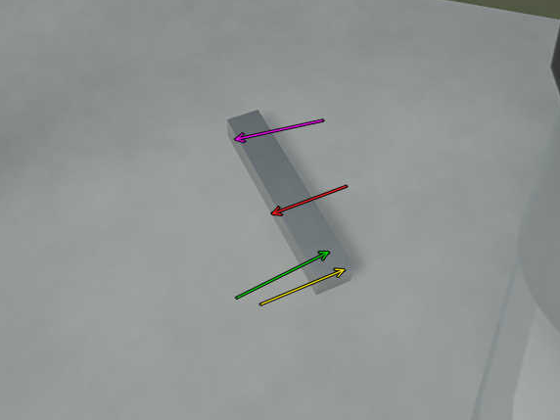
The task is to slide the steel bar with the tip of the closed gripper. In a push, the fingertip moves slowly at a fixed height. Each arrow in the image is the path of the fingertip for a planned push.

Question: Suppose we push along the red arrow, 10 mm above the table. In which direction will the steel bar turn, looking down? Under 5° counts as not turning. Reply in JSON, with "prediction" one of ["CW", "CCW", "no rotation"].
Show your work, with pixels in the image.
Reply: The push goes from (346, 186) to (272, 213).
In the image, it goes mostly left.
The center of mass is at (284, 194).
The push's line passes below the center of mass.
Pushing left, below the center of mass, turns it clockwise.
Answer: {"prediction": "CW"}
